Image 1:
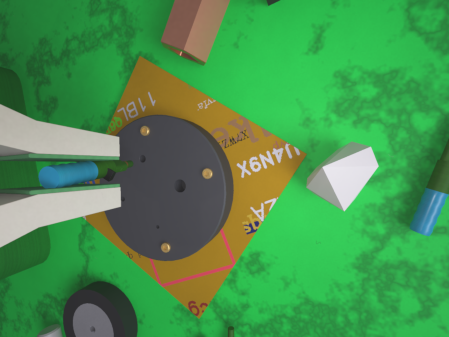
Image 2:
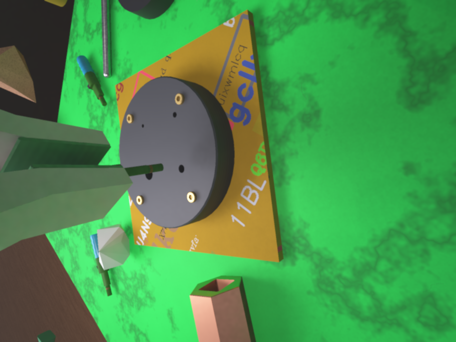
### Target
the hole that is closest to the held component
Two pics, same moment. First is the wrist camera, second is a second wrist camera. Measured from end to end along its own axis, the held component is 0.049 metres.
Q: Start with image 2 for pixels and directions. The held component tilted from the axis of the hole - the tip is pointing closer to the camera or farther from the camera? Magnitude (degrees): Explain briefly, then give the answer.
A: If it were straight, the held component would be seen about 52° from end-on
It's seen about 62° from end-on
Its tail end leans 62 - 52 = 10° farther from the camera, so its tip points closer to the camera
Answer: closer, 10 deg
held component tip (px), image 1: (130, 163)
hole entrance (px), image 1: (142, 158)
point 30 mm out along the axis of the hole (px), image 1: (97, 160)
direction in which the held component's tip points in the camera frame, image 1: [0.16, -0.11, 0.98]
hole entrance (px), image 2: (181, 168)
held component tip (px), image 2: (161, 167)
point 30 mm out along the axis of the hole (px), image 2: (123, 173)
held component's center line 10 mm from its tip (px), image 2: (140, 170)
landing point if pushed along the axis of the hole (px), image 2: (178, 165)
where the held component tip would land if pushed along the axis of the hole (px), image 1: (143, 162)
